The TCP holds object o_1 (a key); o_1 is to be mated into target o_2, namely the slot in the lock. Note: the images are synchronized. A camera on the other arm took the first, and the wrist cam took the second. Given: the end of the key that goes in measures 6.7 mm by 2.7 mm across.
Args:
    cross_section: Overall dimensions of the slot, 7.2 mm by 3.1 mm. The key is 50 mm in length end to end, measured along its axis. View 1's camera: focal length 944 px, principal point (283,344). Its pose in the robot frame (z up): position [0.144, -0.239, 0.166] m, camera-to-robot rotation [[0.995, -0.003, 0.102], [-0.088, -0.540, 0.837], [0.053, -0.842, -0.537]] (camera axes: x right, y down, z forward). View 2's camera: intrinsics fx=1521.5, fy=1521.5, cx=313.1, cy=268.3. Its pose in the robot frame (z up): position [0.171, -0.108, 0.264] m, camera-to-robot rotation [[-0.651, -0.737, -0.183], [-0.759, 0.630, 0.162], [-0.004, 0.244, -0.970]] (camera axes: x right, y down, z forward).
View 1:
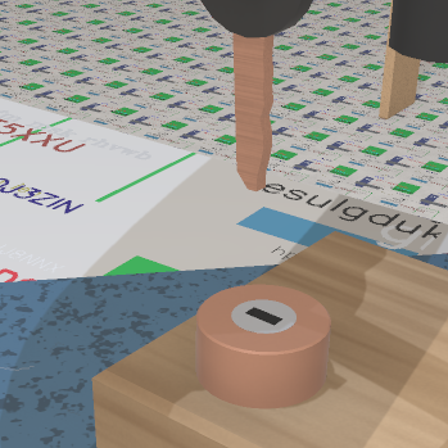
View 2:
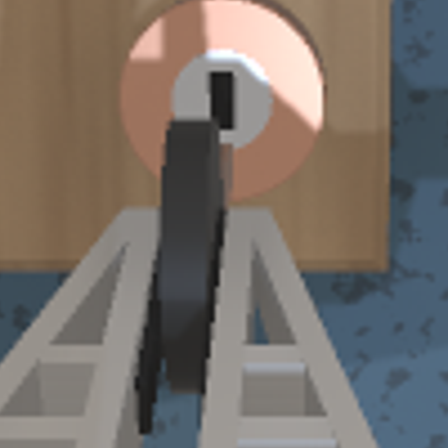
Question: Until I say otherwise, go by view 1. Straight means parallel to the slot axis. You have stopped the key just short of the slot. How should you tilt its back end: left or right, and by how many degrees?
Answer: Right, 3°

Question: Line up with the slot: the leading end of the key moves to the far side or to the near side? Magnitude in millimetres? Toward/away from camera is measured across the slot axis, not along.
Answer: 0 mm

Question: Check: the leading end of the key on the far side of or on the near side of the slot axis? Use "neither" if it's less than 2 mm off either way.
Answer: neither

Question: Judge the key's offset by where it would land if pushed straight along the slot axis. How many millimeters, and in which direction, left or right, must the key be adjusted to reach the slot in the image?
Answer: 2 mm, right

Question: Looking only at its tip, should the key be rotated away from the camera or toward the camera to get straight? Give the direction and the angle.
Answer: Away from the camera, 2°

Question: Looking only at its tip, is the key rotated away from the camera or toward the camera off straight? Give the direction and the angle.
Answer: Toward the camera, 2°
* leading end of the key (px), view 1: (256,188)
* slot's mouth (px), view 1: (263,316)
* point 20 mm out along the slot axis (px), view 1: (268,222)
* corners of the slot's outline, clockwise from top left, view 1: (244,313), (254,307), (283,319), (274,325)
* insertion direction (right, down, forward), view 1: [-0.05, 0.84, 0.54]
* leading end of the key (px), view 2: (220,151)
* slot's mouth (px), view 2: (222,100)
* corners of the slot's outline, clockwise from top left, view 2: (209,72), (234,72), (234,129), (210,128)
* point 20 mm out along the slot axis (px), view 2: (210,124)
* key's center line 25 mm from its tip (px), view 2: (205,213)
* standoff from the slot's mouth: 27 mm
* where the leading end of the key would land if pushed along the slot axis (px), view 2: (234,115)
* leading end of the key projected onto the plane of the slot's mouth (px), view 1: (251,316)
